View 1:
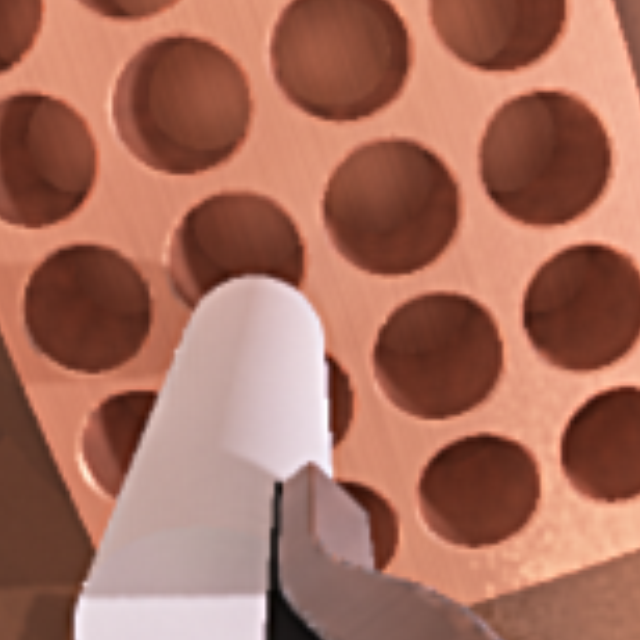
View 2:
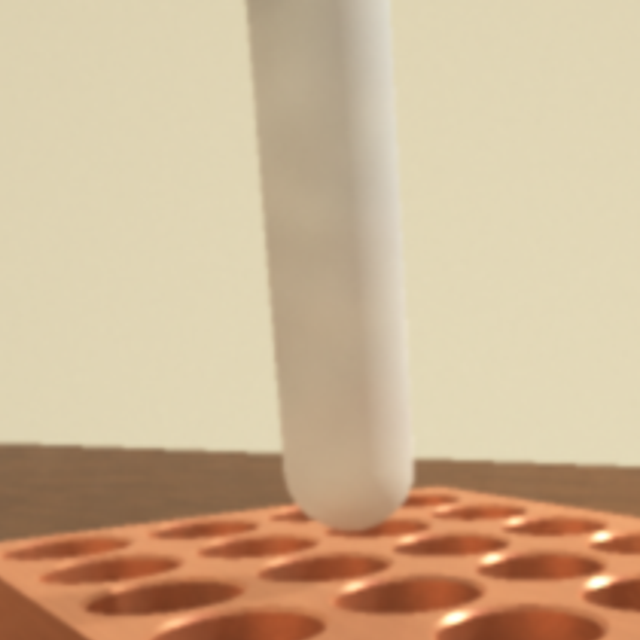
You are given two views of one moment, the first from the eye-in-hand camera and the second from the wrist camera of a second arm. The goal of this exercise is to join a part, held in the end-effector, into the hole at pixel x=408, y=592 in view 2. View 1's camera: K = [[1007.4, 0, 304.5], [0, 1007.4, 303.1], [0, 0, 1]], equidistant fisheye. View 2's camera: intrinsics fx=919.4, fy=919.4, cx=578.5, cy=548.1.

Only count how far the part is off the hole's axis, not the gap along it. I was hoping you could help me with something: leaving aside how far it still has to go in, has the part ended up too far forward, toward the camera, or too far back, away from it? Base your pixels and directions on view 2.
back
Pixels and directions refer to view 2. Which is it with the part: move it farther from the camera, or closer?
Move it closer to the camera, 20.6 mm.
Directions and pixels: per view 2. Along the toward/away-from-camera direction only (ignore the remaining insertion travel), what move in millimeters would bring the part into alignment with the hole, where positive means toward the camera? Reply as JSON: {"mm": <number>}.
{"mm": 20.6}
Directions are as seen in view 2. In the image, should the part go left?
No
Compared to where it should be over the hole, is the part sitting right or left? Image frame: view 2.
left
